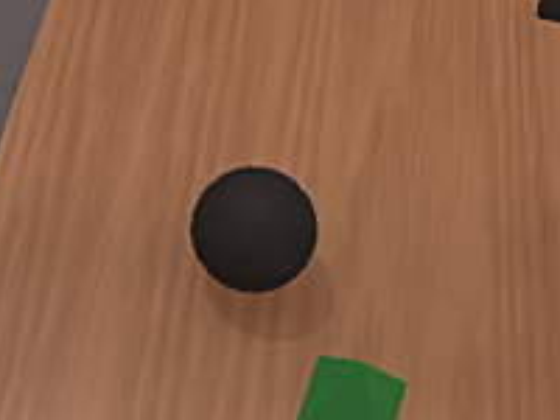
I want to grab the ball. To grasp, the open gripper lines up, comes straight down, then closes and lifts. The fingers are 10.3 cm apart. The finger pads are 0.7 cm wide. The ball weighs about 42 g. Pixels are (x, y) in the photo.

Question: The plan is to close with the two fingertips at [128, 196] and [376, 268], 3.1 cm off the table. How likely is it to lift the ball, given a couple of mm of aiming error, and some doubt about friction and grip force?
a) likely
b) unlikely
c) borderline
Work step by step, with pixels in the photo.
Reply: Way in: clear.
The fingers overlap it by 2.0 cm from their tips.
Width at the pads: 4.8 cm
Once gripped, the pads press on it about 10° from head-on.
Weight: about 42 g
Center of mass: [253, 229], 0.5 cm horizontally from the middle of where it's gripped
The pads can hold that.
Answer: a
